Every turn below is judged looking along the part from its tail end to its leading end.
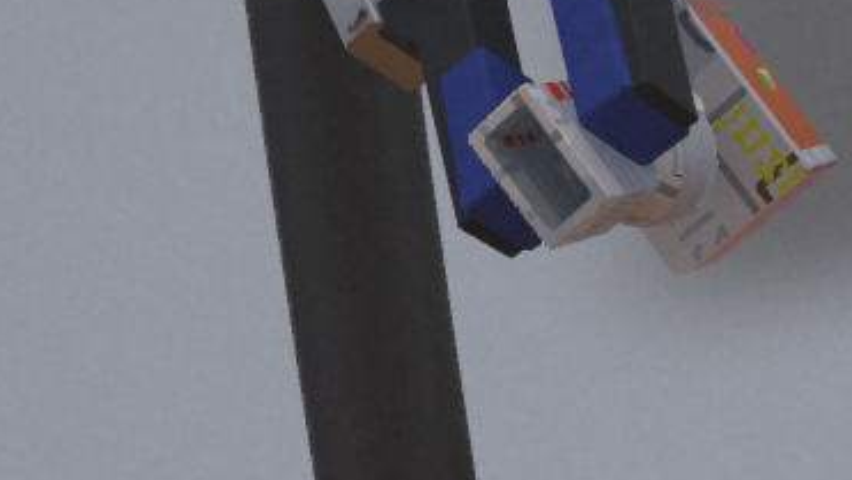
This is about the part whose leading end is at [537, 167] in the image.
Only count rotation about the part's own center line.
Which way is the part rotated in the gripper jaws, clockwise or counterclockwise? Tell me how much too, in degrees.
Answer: Clockwise, 4.7°
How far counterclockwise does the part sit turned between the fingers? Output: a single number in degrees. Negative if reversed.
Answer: -4.7
